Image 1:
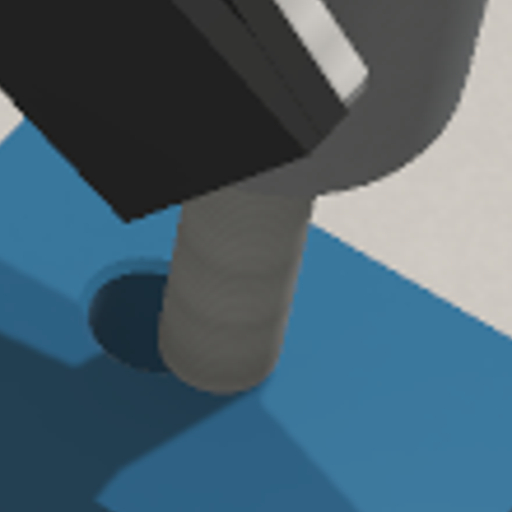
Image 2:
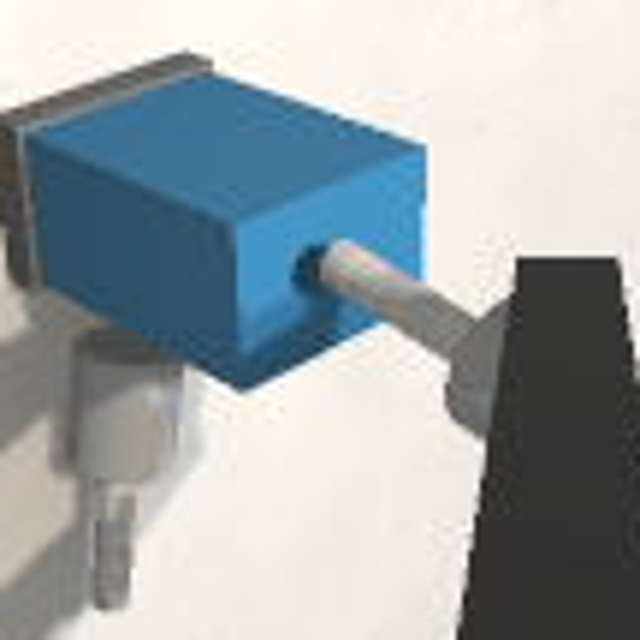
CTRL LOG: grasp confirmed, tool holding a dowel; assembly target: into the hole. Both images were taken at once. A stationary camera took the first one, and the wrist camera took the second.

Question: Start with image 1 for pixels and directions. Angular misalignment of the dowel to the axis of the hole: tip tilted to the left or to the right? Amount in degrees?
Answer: 2° right
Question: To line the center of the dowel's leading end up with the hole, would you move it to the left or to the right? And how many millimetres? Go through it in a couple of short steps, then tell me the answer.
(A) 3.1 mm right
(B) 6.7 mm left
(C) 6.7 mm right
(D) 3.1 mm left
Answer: Tip at (219, 340), hole at (153, 314)
Gap along the axis ≈ 0.6 mm
Pushed straight in, it lands at (217, 348)
Its miss has a component of 70.0 px to the right
Scale that way ≈ 22.41 px/mm
Offset = 70.0 / 22.41 = 3.1 mm
Answer: D
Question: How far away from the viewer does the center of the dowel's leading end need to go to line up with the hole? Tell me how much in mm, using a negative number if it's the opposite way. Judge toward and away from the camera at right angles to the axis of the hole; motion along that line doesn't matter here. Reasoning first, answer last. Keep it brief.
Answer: Image 1: tip at (219, 340), hole at (153, 314)
Image 2: tip at (337, 262), hole at (313, 272)
Let g be the gap along the axis, d the offset away from image 1's camera, and s the offset to the right in image 1
s ≈ 3.1 mm
In image 1 it looks -0.4 mm out along the axis: 0.66 g + 0.75 d - 0.01 s = -0.4
In image 2 it looks 2.1 mm out along the axis: 0.76 g - 0.54 d + 0.36 s = 2.1
Solving: g = 0.6 mm, d = -1.0 mm
Answer: 1.0
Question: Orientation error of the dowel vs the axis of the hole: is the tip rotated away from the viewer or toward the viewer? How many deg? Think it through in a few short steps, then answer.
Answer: If it were straight, the dowel would be seen about 41° from end-on
It's seen about 33° from end-on
Its tail end leans 41 - 33 = 8° toward the viewer, so its tip points away from the viewer
Answer: 8° away
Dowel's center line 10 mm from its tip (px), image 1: (245, 216)
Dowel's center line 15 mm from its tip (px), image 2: (437, 324)
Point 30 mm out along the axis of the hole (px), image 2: (525, 367)
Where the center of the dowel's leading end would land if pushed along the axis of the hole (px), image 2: (334, 260)
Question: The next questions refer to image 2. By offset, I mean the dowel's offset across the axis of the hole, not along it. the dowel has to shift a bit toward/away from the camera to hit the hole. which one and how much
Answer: toward, 2.5 mm
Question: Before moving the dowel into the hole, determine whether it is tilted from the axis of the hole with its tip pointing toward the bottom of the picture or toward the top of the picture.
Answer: Up
